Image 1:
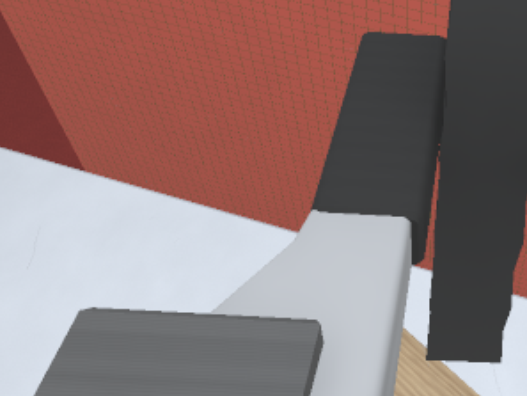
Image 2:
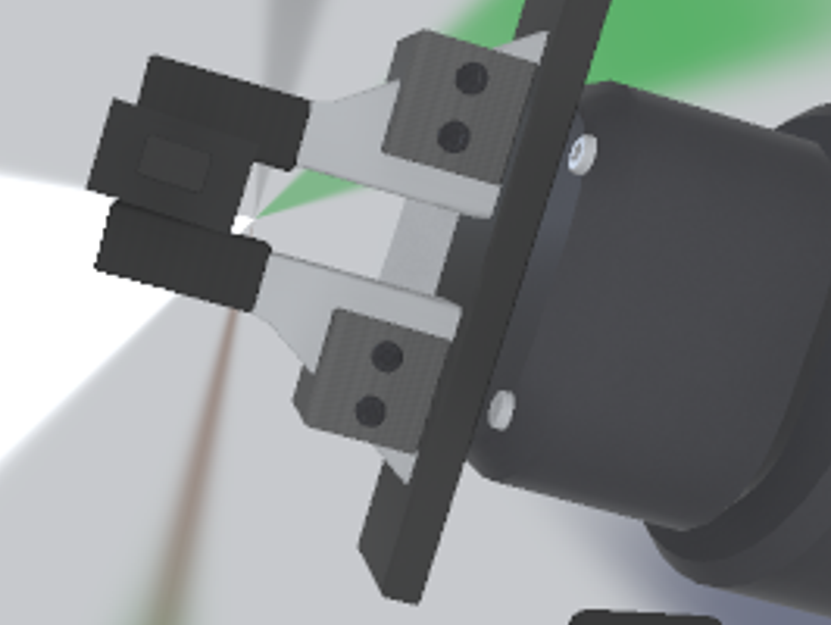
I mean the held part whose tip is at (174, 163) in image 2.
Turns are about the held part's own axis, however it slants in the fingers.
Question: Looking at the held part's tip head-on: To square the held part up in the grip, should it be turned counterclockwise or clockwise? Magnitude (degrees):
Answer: counterclockwise, 2°
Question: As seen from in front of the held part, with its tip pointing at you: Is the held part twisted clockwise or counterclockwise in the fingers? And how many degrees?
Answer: clockwise, 2°
